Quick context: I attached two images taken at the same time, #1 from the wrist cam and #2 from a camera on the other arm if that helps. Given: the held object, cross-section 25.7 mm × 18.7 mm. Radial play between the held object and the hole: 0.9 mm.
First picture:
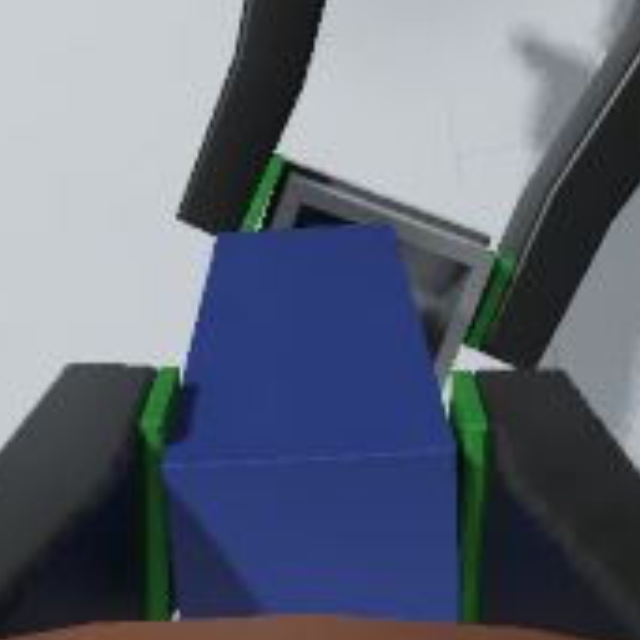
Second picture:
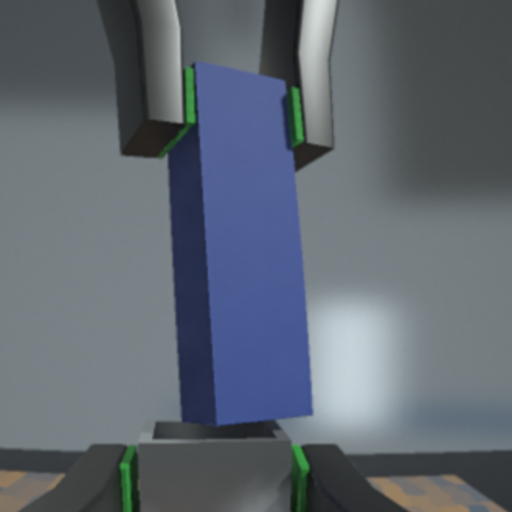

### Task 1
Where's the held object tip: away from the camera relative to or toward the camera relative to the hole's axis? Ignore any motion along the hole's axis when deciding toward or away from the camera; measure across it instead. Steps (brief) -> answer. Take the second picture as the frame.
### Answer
Tip at (246, 419), hole at (212, 429)
Gap along the axis ≈ 2.0 mm
Pushed straight in, it lands at (246, 427)
Its miss has a component of 1.7 px away from the camera
Scale that way ≈ 0.89 px/mm
Offset = 1.7 / 0.89 = 1.9 mm
So: Away

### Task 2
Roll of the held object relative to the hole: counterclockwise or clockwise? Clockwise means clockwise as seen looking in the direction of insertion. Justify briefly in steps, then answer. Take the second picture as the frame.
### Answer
Across its tip, its midline runs from (198, 424) to (290, 414)
Matched to the hole, that would run from (192, 422) to (299, 415)
So it's rolled about 24° counterclockwise
So: Counterclockwise

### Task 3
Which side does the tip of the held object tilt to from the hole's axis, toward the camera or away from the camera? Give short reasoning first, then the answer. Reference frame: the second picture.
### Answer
If it were straight, the held object would be seen about 79° from end-on
It's seen about 86° from end-on
Its tail end leans 86 - 79 = 7° away from the camera, so its tip points toward the camera
So: Toward

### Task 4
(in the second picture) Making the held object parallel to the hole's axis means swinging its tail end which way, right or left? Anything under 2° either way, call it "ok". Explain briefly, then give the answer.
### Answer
Tip at (246, 419)
50 mm back along its center line: (233, 214)
If it were straight, that would be at (246, 207)
The difference has a component of 12.2 px left
At about 4.18 px/mm, that's 12.2 / 4.18 = 2.9 mm
Its tail end leans asin(2.9 / 50) = 3° that way, so its tip points right
So: Right

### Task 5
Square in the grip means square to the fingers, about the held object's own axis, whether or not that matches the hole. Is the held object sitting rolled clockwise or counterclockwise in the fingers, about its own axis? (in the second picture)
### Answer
Counterclockwise
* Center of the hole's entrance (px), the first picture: (362, 298)
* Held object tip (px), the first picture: (308, 288)
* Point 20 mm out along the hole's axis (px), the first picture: (369, 320)
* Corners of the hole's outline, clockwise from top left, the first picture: (300, 202), (472, 266), (423, 392), (252, 330)
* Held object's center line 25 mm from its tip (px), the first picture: (309, 341)
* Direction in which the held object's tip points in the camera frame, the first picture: [-0.01, -0.17, 0.99]
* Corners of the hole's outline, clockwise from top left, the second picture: (155, 421), (264, 419), (277, 437), (151, 440)
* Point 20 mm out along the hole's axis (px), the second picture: (211, 344)
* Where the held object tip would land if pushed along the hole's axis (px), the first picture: (308, 286)
